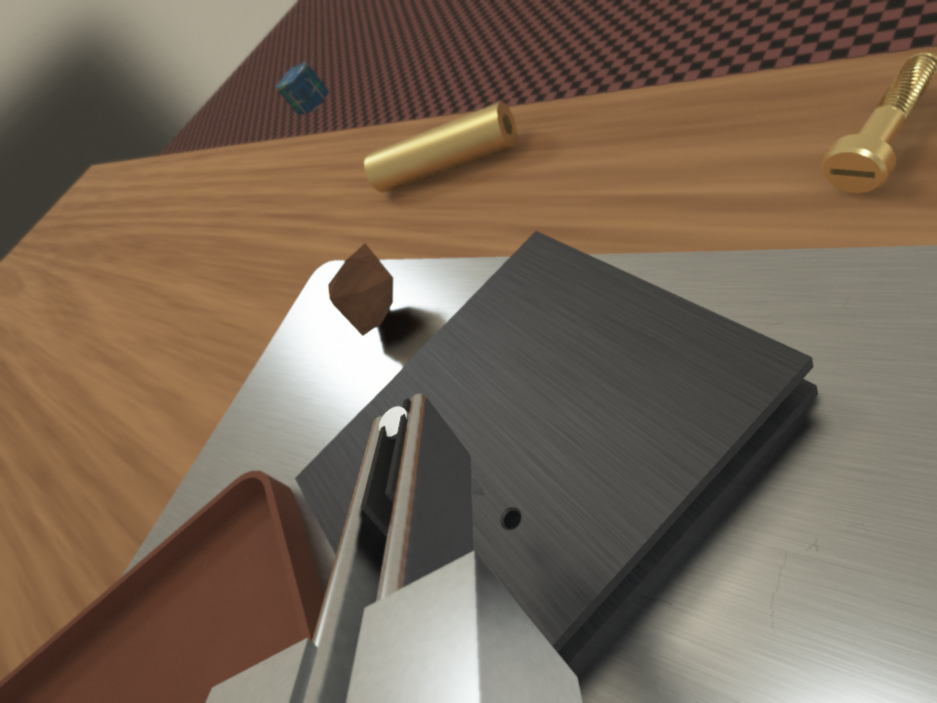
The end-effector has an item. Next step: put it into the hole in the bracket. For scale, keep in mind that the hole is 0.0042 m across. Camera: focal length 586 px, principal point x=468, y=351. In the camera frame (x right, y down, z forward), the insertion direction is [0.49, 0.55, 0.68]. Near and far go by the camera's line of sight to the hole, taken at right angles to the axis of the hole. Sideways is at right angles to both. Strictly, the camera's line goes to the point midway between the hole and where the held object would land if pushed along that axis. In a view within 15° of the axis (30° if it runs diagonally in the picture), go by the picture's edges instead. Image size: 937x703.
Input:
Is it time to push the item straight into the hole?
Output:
Yes. It's lined up and straight, so slide it straight in.
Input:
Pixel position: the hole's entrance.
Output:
x=510, y=518
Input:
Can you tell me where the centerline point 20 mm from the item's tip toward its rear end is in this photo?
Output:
x=433, y=454
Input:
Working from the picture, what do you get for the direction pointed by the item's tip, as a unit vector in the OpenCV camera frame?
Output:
[0.49, 0.55, 0.68]
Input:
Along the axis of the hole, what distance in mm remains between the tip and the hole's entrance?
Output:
12.8 mm
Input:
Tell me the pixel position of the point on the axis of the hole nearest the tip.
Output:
x=484, y=497
